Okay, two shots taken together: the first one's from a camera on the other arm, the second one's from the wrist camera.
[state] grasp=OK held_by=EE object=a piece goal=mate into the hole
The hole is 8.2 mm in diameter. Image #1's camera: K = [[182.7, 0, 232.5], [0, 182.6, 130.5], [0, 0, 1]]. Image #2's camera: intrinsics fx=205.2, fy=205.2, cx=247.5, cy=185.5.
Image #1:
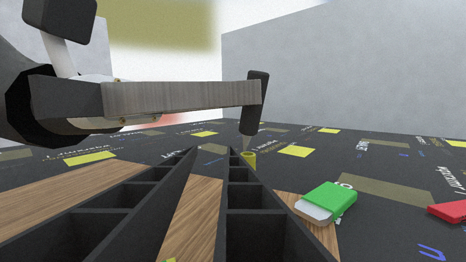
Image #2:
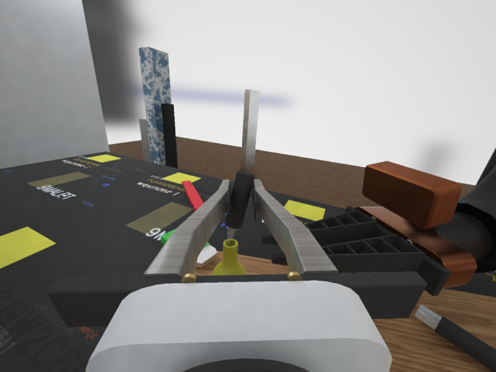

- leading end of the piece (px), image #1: x=244, y=151
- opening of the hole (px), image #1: x=247, y=153
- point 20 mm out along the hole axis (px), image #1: x=248, y=127
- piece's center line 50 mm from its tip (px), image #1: x=256, y=84
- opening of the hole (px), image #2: x=230, y=242
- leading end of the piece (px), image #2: x=228, y=244
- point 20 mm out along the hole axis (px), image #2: x=231, y=221
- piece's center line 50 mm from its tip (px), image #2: x=243, y=182
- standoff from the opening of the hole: 1 mm
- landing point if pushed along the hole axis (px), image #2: x=228, y=245
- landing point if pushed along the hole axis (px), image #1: x=244, y=152
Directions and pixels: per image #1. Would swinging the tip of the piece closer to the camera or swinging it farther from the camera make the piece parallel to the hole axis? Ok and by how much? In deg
closer, 12°
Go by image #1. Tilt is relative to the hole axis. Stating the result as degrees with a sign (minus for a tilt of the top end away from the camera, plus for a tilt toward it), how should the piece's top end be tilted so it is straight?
-12°
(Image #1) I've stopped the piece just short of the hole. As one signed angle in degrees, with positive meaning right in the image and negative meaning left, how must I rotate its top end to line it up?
-9°
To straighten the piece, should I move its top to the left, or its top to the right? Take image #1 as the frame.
Top to the left
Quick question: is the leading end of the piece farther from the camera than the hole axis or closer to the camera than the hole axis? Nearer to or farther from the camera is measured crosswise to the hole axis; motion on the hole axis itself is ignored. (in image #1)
farther
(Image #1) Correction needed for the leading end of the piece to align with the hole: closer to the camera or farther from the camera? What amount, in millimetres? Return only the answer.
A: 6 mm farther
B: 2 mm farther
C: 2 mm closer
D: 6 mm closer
C
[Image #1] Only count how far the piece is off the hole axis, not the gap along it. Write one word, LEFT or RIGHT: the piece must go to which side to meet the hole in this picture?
RIGHT
